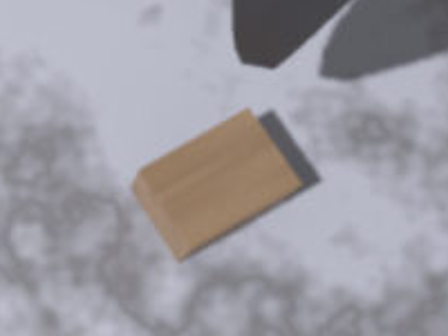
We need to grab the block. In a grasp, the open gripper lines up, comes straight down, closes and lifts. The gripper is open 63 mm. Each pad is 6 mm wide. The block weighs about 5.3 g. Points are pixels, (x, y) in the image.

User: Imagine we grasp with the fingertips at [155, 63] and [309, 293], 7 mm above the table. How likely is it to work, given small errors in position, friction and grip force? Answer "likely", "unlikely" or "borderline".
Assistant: likely
